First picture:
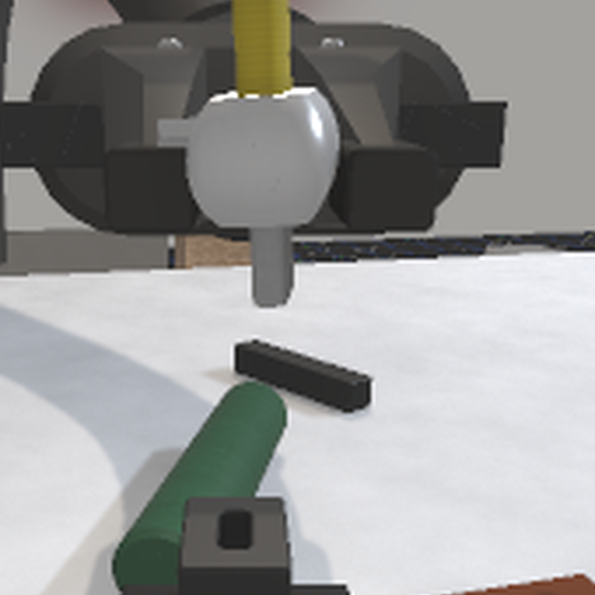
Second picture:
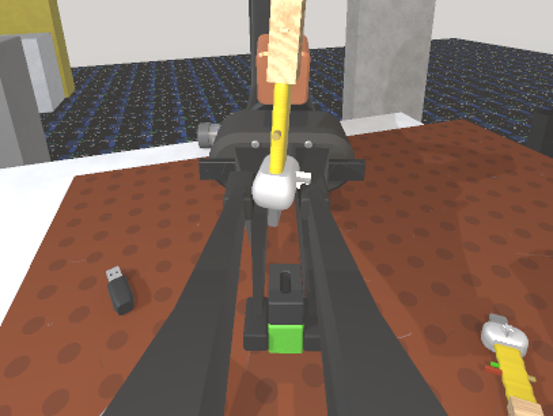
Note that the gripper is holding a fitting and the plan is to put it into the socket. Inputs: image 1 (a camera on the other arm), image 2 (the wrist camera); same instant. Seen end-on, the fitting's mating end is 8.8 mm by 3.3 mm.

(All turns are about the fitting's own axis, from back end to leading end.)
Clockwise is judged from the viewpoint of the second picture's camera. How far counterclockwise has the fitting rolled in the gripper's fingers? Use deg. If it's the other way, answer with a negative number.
-10

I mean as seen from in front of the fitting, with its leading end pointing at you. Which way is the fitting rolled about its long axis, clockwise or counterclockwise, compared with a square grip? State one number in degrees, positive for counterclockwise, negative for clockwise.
10

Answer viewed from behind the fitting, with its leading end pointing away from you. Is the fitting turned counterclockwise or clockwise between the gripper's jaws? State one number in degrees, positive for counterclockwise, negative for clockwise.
-10
